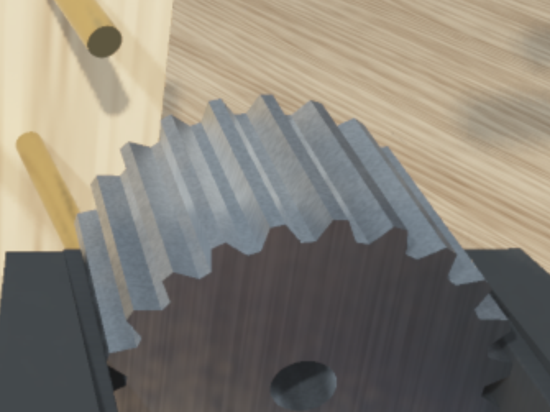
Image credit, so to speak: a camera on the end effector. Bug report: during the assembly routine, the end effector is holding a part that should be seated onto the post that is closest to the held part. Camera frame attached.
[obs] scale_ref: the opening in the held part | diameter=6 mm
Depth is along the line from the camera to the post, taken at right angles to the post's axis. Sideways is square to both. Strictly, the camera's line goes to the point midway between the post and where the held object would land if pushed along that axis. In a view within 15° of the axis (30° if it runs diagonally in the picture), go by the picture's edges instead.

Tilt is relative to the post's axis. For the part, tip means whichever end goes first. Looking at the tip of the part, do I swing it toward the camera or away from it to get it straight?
Toward
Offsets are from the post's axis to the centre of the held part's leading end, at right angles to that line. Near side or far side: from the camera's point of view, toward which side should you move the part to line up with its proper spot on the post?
Near side
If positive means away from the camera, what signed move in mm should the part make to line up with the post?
-2.2 mm
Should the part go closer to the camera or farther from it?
Closer
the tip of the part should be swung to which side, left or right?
left
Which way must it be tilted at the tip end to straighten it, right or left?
left
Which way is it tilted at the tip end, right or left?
right
